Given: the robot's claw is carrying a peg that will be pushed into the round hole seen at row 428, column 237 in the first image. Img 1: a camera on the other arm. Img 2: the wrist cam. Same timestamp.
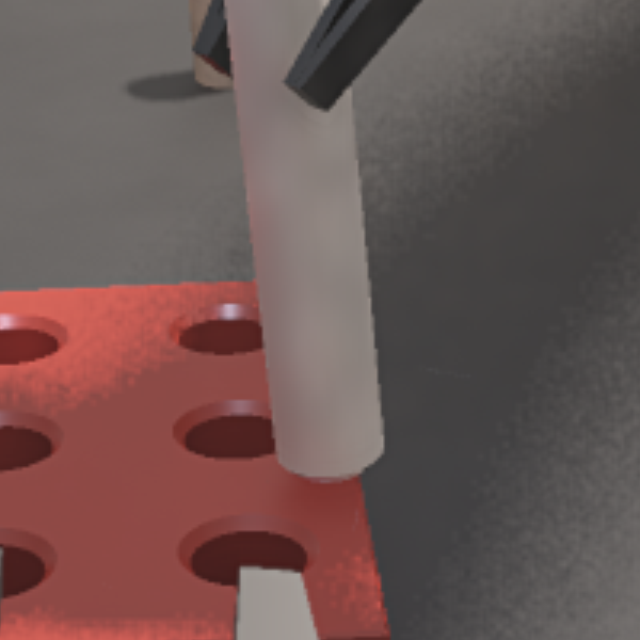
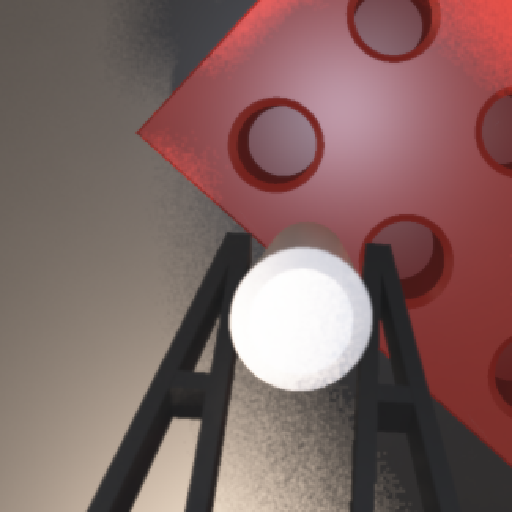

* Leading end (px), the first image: (331, 462)
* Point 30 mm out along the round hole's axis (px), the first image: (230, 221)
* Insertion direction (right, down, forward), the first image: [0.01, 0.93, 0.37]
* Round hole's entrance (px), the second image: (406, 261)
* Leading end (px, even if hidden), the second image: (306, 260)
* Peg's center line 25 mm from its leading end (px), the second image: (305, 272)
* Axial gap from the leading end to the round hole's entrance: 1.7 mm
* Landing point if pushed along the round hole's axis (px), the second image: (306, 258)
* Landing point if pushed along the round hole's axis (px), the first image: (331, 473)
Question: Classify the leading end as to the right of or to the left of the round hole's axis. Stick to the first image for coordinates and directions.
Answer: Right
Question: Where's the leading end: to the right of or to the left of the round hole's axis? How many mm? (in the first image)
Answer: 12.3 mm right
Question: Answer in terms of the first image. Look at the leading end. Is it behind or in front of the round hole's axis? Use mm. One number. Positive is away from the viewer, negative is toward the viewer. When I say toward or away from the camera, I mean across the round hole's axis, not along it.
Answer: -13.2
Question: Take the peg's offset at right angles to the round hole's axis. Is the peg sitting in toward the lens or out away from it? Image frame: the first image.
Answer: in
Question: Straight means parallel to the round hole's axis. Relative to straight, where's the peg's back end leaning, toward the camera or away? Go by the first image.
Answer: It's leaning toward the camera.
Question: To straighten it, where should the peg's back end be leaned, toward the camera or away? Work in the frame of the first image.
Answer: It should be leaned away from the camera.
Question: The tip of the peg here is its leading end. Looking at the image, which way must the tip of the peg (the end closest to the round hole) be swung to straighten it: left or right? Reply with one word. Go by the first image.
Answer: left
